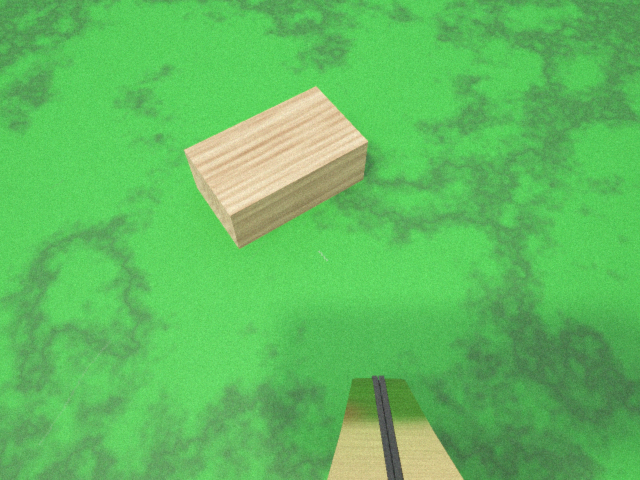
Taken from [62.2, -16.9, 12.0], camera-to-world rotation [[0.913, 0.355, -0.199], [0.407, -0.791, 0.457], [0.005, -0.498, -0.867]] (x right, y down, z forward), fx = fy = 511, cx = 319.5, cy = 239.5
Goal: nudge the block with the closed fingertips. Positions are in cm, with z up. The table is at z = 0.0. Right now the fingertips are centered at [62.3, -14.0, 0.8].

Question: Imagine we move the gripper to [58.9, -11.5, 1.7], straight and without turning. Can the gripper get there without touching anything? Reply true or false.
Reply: true

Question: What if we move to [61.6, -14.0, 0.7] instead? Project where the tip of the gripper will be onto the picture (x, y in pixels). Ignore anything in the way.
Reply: [346, 380]

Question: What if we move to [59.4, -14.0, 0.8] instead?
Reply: [259, 340]
